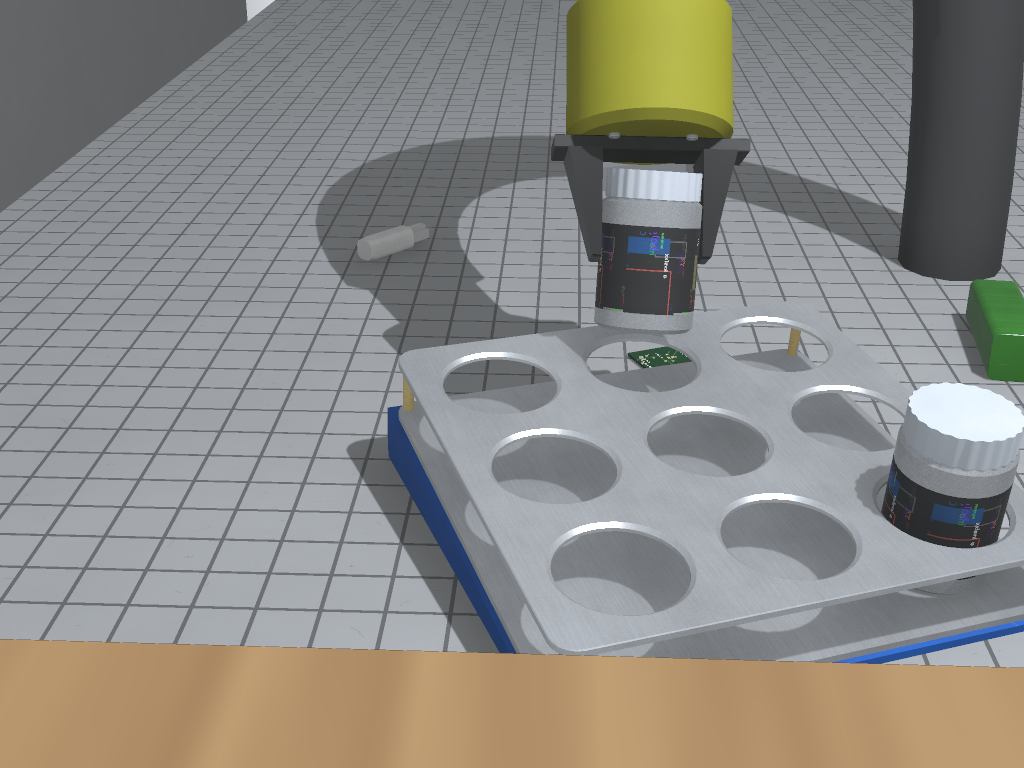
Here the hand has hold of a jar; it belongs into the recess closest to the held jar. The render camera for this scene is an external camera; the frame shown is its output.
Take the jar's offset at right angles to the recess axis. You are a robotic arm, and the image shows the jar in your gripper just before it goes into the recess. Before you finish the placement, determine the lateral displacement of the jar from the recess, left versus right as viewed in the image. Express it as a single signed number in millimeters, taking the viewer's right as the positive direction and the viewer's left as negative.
-1.2 mm
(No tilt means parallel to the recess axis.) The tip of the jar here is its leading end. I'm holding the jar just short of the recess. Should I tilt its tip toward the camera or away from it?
Away from the camera.
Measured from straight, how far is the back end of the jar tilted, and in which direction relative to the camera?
21°, away from the camera
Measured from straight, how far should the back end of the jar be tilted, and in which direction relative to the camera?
21°, toward the camera
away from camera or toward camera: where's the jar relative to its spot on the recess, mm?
away from camera, 5.9 mm
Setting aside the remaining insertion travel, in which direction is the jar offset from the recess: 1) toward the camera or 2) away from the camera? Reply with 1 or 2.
2
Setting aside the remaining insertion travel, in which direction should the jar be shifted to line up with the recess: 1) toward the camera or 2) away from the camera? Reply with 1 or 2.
1
